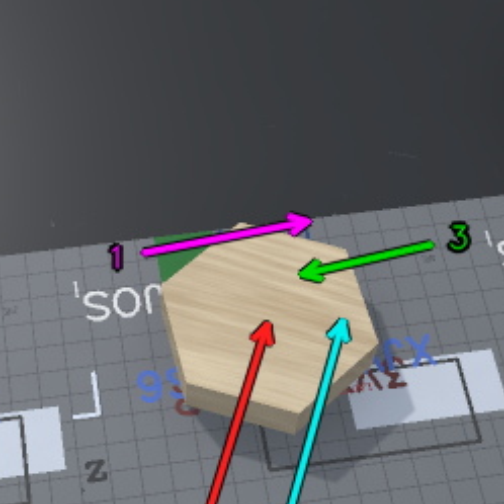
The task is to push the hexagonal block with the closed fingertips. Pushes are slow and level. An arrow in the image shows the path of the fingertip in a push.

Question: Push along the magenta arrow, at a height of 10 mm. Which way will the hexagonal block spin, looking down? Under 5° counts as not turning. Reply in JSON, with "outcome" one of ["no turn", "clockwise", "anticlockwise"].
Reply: {"outcome": "clockwise"}
